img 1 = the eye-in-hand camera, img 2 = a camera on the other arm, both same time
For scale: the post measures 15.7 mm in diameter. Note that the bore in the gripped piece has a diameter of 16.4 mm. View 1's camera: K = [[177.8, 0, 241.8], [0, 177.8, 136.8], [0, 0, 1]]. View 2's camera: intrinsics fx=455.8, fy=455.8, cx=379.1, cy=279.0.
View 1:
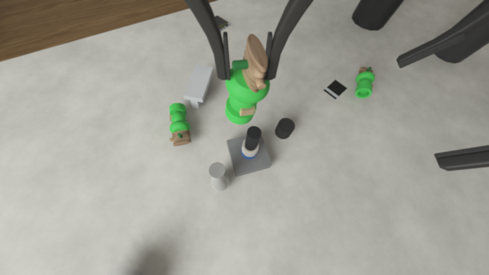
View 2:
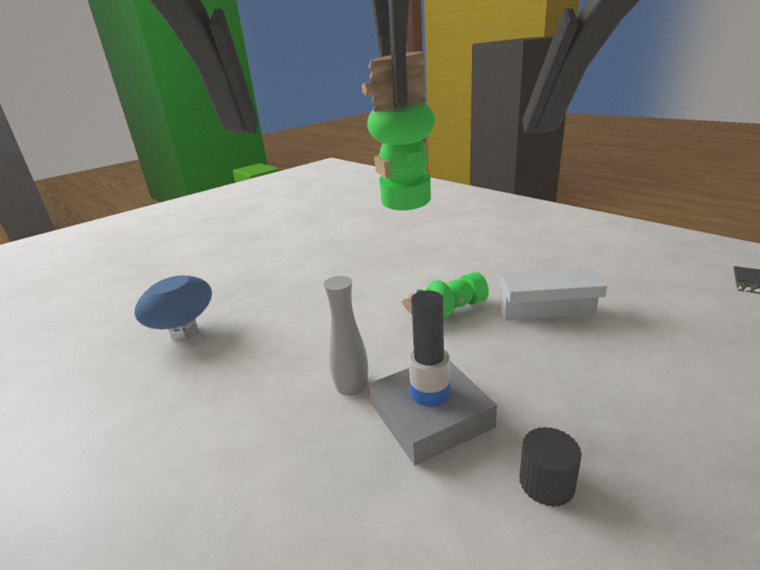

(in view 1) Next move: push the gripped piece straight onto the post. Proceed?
Not yet. Tilt the gripped piece's top 6.4° left, pivoting on its leading end. Move the gripped piece 17.1 mm right and 7.1 mm away from the camera. Then guide it straight on.

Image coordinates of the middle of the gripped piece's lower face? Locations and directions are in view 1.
(239, 112)

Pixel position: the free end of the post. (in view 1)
(254, 132)

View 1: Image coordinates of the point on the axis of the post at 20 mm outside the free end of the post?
(256, 123)

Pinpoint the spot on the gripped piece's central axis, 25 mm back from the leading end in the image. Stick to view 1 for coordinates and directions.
(244, 93)

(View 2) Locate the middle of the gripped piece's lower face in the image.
(405, 199)

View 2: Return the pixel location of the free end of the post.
(427, 298)

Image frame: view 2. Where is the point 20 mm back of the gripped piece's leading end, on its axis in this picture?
(403, 158)

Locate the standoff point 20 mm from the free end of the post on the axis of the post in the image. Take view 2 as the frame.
(426, 261)

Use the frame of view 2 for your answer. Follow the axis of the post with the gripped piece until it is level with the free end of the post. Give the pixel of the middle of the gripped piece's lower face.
(410, 282)

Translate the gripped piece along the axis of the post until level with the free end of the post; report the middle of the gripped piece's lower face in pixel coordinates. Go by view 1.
(237, 135)

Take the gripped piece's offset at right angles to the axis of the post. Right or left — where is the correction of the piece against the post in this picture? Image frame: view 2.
Right

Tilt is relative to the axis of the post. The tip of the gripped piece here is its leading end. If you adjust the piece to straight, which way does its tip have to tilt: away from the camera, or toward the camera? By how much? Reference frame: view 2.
Toward the camera, 6.4 degrees

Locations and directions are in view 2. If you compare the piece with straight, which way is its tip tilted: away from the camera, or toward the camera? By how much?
Away from the camera, 6.4 degrees

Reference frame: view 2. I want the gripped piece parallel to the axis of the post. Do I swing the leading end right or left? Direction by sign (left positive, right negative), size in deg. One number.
0.5
